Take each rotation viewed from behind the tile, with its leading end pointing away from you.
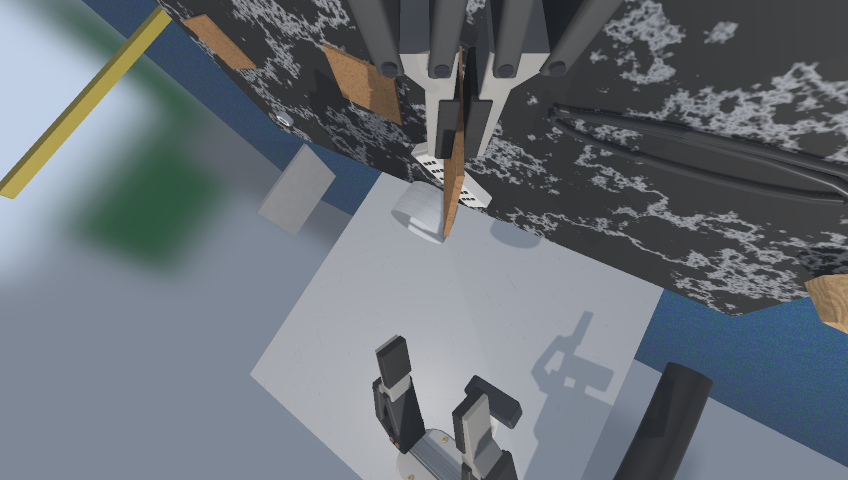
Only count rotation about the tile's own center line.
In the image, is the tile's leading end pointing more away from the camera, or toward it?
Away

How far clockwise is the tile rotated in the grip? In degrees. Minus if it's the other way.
2

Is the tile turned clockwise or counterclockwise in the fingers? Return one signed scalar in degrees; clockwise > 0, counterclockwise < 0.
2
